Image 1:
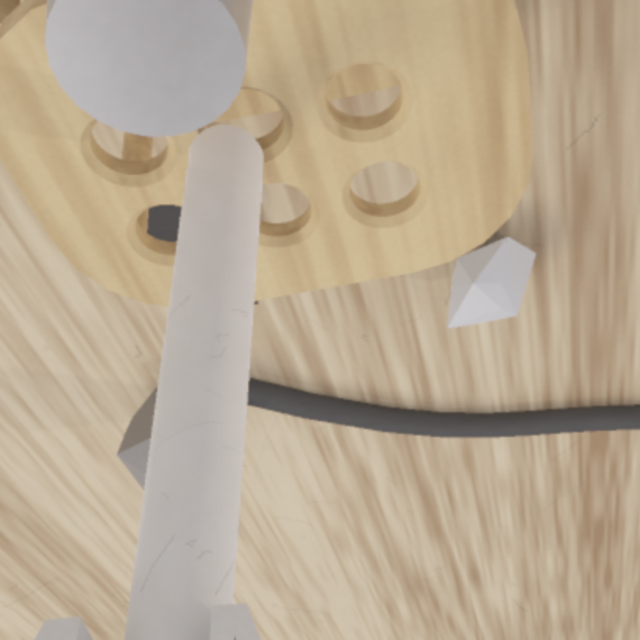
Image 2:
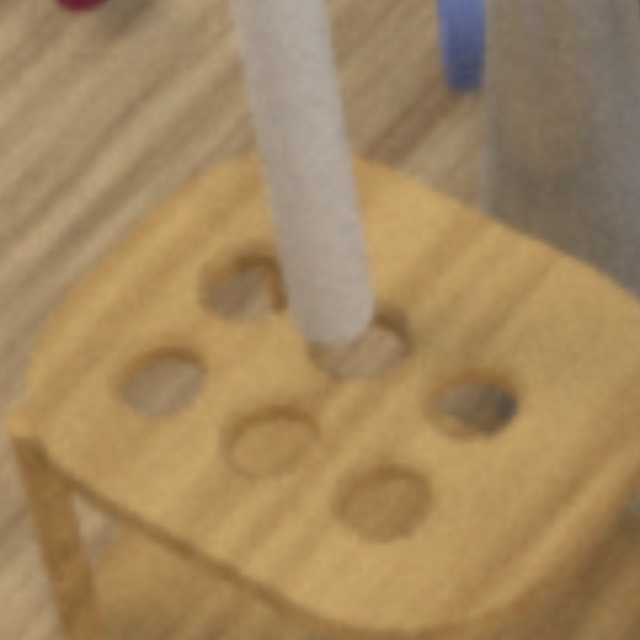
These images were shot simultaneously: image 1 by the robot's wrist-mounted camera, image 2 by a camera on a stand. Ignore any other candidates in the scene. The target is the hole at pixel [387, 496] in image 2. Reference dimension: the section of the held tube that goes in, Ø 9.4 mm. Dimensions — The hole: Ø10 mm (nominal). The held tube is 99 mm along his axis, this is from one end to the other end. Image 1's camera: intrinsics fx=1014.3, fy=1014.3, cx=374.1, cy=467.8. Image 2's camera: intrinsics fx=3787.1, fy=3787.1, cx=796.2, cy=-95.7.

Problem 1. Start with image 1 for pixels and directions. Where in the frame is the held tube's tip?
[227, 152]
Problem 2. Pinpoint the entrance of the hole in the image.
[385, 195]
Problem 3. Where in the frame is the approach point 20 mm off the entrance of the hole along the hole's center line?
[397, 303]
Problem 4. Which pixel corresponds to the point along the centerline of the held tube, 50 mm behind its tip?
[194, 479]
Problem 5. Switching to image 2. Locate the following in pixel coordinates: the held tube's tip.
[334, 316]
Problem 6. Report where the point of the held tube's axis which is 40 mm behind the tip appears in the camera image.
[287, 58]
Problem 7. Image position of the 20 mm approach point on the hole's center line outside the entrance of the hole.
[370, 381]
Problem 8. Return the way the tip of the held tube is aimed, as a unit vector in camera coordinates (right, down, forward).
[0.04, 0.75, 0.66]
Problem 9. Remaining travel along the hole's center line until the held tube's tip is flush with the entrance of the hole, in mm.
3.1 mm
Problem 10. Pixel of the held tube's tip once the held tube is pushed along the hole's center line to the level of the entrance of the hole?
[336, 334]
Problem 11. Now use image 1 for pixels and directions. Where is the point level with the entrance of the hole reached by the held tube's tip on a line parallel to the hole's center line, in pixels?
[227, 136]
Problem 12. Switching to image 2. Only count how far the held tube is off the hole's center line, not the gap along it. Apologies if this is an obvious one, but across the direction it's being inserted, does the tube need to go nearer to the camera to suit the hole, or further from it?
nearer
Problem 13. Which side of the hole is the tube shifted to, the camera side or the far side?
The far side, 23.4 mm.
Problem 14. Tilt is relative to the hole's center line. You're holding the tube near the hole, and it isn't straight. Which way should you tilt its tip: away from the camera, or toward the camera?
away
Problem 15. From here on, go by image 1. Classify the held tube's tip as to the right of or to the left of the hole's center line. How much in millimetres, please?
left, 20.7 mm
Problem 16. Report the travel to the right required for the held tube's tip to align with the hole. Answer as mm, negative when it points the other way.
20.7
